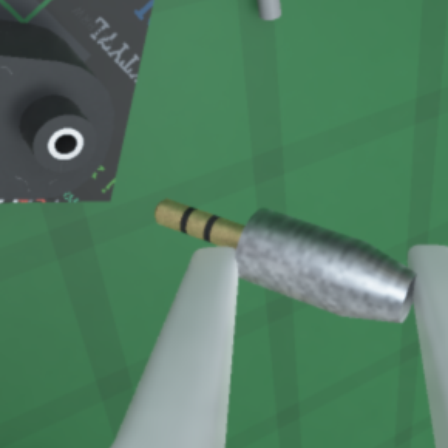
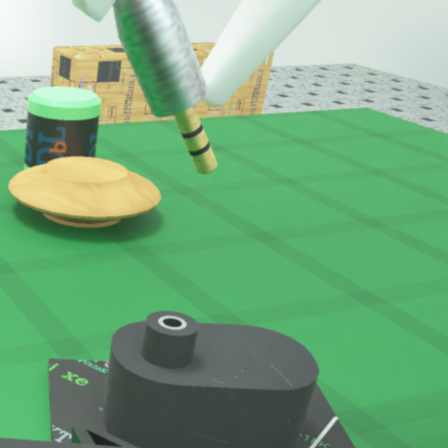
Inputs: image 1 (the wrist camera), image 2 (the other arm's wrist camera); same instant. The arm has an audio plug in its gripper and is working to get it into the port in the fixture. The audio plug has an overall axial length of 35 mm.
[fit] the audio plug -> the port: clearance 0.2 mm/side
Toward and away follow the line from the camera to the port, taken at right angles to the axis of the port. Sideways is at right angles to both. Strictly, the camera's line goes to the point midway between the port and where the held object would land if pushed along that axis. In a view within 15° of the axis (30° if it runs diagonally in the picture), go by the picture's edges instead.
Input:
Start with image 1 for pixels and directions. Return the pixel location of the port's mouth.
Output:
(65, 144)
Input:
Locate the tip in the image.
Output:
(160, 210)
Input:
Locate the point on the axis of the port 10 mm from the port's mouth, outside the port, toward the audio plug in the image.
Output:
(86, 173)
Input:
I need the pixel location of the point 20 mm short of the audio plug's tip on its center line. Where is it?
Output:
(296, 258)
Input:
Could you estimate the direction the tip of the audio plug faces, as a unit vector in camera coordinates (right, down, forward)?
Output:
[-0.90, -0.30, 0.31]
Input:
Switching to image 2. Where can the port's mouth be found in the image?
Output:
(172, 322)
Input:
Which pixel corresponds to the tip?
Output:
(208, 169)
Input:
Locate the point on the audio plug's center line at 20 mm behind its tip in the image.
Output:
(165, 66)
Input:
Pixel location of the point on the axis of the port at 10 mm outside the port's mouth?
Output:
(180, 277)
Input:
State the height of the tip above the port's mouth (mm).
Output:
33.7
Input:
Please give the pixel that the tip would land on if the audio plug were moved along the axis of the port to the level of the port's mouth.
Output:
(176, 341)
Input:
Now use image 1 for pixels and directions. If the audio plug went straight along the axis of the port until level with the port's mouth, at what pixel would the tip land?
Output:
(76, 101)
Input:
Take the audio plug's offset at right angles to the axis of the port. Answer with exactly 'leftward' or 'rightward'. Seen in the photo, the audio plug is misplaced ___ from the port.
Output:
rightward
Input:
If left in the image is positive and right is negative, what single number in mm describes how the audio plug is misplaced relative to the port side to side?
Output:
-5.3 mm
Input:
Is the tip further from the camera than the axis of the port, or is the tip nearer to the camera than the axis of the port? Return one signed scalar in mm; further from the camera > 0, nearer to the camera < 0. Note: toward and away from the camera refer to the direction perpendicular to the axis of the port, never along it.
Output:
-5.4
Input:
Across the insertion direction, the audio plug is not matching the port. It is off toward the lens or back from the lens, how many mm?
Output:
Toward the lens, 5.4 mm.
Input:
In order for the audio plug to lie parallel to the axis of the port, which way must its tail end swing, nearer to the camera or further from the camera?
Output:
nearer
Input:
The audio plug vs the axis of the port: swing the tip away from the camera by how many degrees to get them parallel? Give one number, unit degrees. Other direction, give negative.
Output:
14.8
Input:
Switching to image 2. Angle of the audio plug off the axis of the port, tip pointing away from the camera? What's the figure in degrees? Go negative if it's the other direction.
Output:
17.7
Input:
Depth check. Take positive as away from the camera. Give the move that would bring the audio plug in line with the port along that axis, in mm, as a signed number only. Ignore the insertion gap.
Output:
+7.4
